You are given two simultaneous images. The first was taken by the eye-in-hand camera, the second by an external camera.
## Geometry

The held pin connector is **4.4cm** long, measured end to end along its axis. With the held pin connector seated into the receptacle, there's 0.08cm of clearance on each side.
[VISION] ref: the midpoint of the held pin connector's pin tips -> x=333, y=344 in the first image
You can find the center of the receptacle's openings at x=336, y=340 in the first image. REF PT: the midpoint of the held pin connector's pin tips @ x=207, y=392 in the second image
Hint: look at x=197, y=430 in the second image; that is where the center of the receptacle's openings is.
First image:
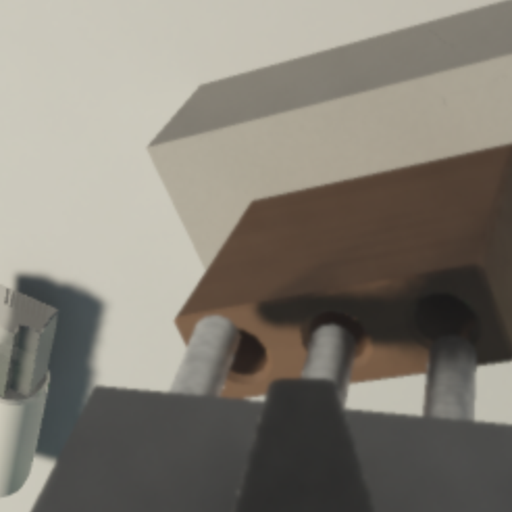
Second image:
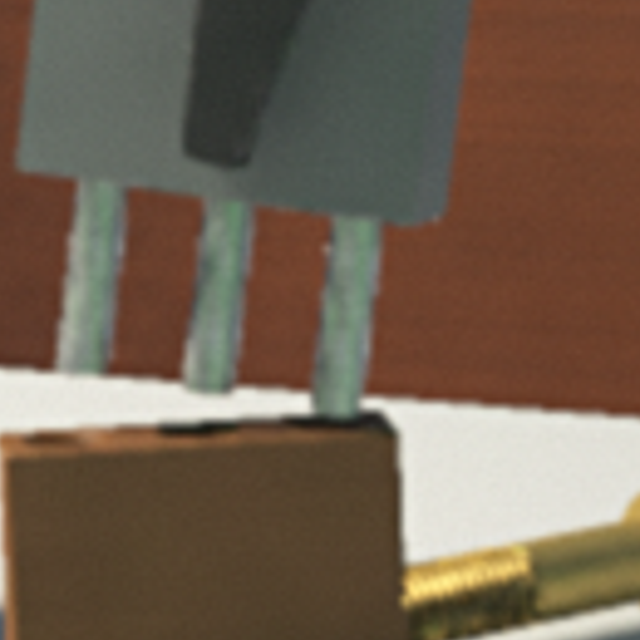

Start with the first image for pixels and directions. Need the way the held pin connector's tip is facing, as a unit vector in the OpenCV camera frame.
[0.16, -0.44, 0.89]

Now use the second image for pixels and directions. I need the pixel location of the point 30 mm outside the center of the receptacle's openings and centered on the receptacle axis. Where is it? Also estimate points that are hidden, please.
x=183, y=101

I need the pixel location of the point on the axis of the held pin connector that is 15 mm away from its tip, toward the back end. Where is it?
x=227, y=229

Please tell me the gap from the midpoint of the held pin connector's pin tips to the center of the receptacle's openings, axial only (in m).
0.0032

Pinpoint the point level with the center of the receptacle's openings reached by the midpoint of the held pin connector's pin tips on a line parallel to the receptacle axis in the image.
x=209, y=426

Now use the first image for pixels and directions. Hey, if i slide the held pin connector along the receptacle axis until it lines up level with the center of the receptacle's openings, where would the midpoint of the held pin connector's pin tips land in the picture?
x=341, y=326

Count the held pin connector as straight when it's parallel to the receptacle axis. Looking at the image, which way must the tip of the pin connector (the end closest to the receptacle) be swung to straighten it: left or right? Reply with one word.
right

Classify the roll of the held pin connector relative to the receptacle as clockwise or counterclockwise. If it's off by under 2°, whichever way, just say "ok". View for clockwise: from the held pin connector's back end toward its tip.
Clockwise

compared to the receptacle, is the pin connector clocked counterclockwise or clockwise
clockwise

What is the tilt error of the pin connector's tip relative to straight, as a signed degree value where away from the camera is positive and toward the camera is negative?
+6°

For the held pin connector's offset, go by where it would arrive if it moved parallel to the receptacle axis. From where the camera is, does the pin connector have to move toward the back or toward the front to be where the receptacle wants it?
back

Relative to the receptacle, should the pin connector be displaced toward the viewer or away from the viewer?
Away from the viewer
